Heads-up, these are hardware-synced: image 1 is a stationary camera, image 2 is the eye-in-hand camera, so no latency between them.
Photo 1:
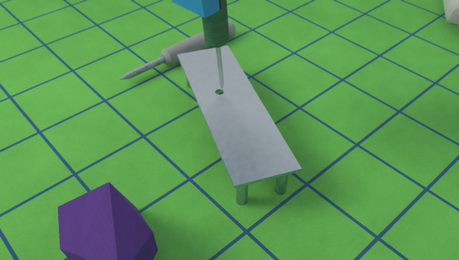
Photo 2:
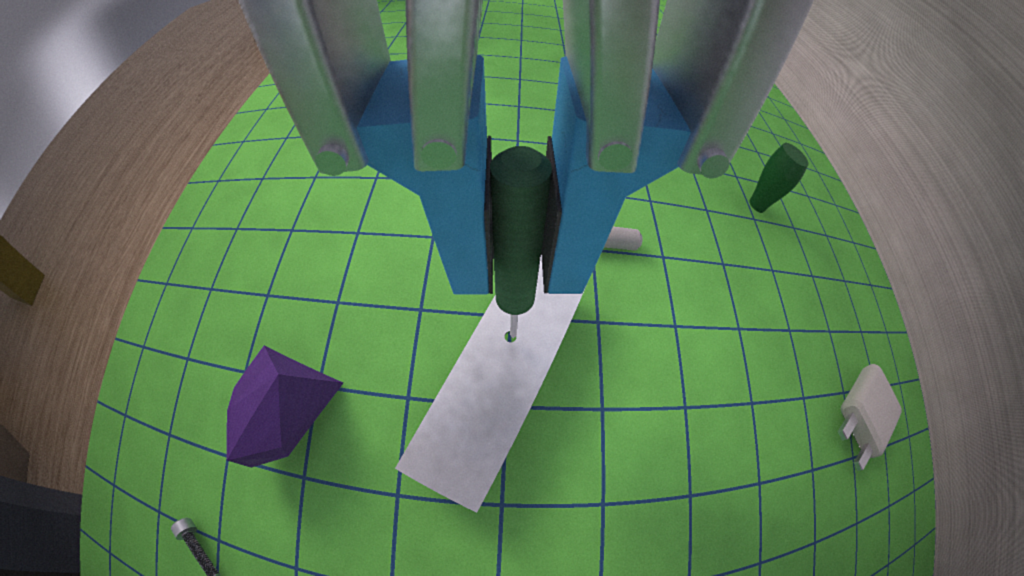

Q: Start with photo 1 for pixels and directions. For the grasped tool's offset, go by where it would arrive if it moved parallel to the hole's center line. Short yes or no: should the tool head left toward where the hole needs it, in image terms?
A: Yes

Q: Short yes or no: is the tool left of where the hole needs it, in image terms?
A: No

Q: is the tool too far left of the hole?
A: no

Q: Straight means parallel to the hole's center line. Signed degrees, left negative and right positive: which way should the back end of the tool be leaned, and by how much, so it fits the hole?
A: +4°

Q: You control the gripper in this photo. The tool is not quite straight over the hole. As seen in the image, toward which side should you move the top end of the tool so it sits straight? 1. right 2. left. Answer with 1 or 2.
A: 1

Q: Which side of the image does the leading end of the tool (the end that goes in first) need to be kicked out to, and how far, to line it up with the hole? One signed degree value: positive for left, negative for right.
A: 4°
